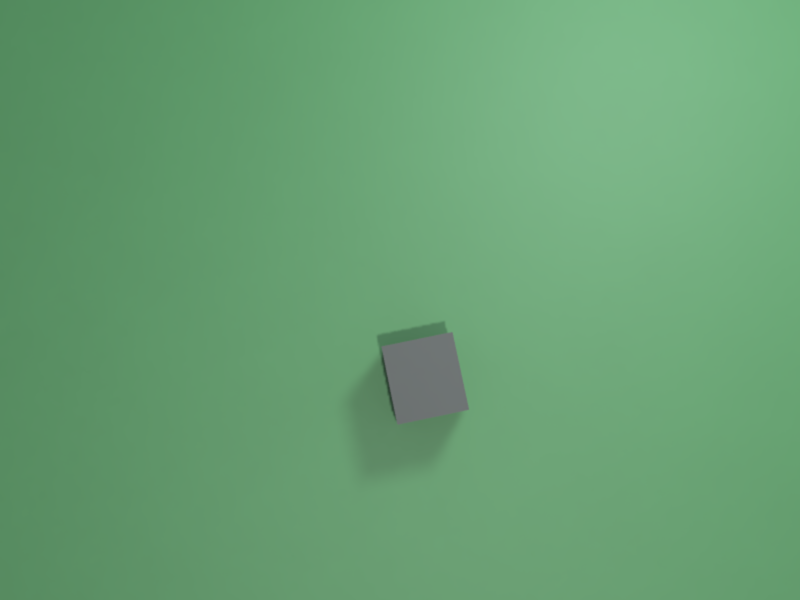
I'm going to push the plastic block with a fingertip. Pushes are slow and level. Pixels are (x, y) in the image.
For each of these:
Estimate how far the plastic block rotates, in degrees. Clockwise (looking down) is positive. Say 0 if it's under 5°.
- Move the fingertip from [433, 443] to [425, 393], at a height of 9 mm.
0
